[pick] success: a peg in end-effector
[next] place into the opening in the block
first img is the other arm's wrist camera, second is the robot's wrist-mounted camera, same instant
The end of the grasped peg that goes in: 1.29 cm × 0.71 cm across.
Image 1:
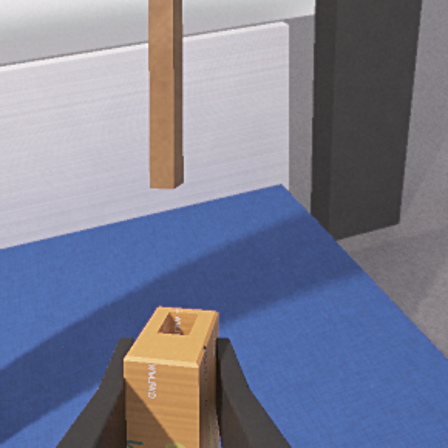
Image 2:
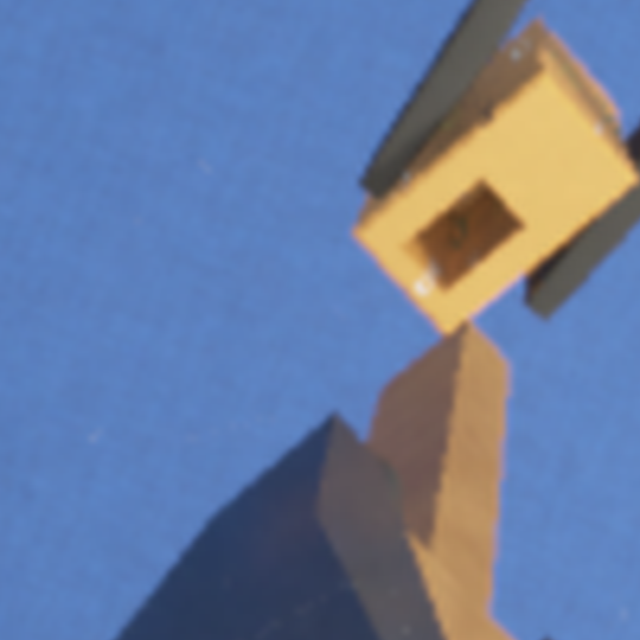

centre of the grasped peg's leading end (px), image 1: (167, 185)
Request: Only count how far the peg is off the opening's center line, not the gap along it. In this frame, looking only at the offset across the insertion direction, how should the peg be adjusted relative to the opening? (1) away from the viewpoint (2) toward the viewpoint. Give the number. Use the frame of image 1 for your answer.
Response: 2
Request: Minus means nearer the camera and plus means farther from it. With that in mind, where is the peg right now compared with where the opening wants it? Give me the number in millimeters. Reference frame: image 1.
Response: +5.0 mm
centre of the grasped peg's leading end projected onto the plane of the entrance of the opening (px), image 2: (458, 277)
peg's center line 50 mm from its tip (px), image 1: (166, 14)
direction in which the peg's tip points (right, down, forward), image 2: [0.13, -0.28, 0.95]
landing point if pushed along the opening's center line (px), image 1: (168, 316)
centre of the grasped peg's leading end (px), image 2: (444, 375)
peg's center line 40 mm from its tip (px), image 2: (416, 531)
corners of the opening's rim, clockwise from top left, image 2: (399, 246), (483, 176), (527, 226), (443, 294)
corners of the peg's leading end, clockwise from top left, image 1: (149, 188), (160, 182), (183, 182), (174, 189)
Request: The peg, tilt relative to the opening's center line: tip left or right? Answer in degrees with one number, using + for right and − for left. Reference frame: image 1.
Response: -0.2
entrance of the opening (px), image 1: (178, 323)
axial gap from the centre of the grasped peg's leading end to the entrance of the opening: 39.0 mm
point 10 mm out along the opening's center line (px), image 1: (178, 288)
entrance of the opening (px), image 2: (463, 236)
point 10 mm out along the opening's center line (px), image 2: (460, 256)
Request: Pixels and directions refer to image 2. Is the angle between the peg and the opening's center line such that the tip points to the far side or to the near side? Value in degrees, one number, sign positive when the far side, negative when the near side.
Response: -0.8
